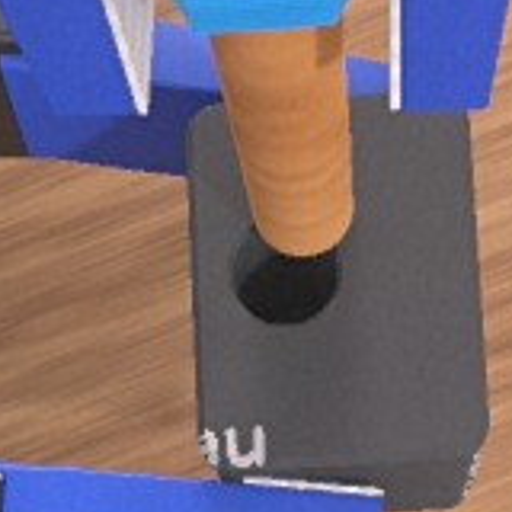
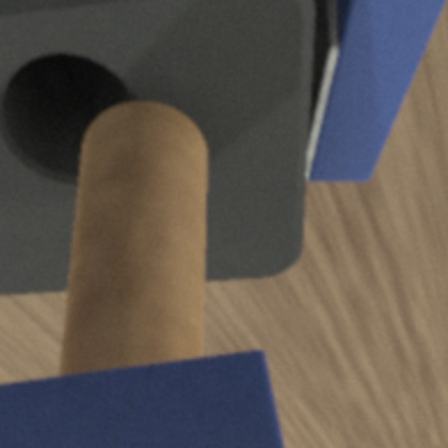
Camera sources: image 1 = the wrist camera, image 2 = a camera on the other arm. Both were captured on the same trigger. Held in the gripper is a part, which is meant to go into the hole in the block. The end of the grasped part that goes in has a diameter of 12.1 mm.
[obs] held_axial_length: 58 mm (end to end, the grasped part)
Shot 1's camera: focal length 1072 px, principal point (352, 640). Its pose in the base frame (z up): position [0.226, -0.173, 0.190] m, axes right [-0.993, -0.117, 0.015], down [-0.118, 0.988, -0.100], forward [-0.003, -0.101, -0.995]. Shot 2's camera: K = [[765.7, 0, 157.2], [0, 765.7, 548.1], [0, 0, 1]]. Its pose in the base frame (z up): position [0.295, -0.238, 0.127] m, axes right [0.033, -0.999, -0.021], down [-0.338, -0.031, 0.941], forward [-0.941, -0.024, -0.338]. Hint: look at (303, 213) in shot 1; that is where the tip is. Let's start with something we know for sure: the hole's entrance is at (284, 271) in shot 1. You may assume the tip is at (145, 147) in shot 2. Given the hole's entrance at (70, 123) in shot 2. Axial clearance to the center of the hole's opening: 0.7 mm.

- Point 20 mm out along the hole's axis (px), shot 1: (264, 188)
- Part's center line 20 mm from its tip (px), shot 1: (289, 119)
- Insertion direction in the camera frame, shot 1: [0.04, 0.09, 1.00]
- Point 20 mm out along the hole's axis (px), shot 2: (52, 287)
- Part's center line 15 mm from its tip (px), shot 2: (137, 267)
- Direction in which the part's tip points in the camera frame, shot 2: [0.04, -0.93, 0.38]
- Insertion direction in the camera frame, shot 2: [0.04, -0.92, 0.39]
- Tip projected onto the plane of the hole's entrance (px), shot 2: (145, 142)
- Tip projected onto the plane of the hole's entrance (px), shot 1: (304, 215)
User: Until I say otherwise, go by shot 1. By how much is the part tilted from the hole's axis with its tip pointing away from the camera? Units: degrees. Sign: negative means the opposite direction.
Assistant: 0
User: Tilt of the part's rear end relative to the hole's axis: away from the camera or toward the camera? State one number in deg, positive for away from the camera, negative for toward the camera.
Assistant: 0
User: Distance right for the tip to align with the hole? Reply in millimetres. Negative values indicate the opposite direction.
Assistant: -3.7
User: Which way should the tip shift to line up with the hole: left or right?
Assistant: Left
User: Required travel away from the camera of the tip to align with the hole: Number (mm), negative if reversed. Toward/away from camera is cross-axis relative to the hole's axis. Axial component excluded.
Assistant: -6.5
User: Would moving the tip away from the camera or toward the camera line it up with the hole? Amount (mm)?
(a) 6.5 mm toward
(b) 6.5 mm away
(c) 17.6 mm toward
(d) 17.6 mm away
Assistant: a
